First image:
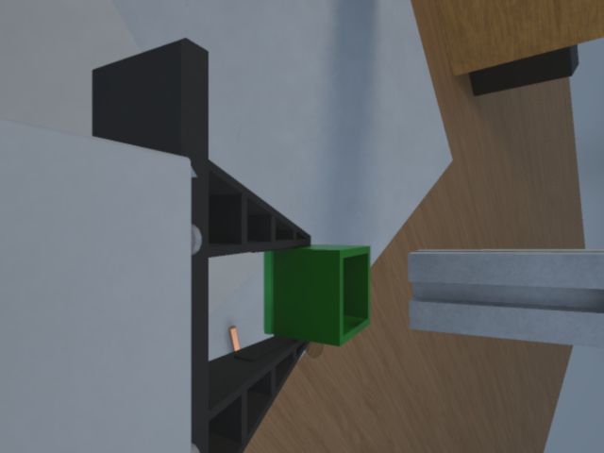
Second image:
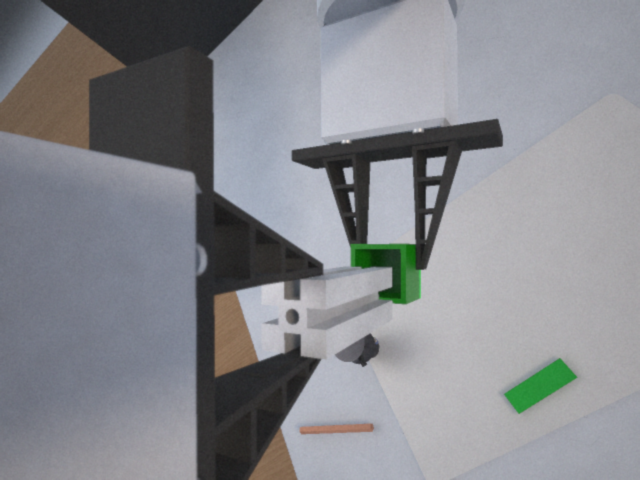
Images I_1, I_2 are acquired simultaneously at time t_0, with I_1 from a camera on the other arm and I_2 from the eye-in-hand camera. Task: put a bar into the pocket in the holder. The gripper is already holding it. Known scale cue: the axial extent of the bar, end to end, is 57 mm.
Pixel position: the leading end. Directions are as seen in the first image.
(415, 285)
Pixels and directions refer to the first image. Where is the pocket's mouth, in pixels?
(356, 291)
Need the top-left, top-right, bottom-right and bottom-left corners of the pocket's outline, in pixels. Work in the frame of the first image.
(343, 258), (368, 253), (368, 318), (343, 336)
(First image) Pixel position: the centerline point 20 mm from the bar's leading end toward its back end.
(493, 289)
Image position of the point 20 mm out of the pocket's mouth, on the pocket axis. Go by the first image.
(427, 297)
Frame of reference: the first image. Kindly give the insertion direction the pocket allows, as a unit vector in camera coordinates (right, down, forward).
[-0.88, 0.00, 0.48]
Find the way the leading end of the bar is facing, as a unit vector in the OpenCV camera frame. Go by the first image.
[-0.88, 0.03, 0.47]
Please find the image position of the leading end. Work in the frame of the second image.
(367, 292)
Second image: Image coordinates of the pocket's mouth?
(377, 273)
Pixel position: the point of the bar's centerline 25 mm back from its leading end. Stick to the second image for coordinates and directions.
(341, 300)
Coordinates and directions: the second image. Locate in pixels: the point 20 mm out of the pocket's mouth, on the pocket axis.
(358, 275)
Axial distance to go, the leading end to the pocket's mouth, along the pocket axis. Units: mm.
15.6 mm
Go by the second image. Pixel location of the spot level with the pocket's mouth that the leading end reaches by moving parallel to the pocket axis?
(381, 288)
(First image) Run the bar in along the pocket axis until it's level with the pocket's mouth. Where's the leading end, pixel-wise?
(364, 281)
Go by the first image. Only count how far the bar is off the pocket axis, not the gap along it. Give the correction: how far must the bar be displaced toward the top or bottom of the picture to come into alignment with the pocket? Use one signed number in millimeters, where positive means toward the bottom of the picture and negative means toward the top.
+2.9 mm
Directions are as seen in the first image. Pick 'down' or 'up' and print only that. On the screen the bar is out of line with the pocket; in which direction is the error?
up
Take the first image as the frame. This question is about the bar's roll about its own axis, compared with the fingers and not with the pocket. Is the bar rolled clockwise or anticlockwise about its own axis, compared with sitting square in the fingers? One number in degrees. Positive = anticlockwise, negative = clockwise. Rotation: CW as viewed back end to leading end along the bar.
0
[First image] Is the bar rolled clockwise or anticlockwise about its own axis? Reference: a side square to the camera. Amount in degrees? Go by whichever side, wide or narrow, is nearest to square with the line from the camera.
9 deg anticlockwise
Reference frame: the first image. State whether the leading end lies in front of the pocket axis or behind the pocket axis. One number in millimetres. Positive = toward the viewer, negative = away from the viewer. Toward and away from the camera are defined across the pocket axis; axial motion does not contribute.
-6.3
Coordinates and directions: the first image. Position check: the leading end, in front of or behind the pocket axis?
Behind
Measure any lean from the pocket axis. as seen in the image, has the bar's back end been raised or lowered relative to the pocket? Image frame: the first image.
it's been raised.
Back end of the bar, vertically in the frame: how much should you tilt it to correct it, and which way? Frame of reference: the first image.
2°, down
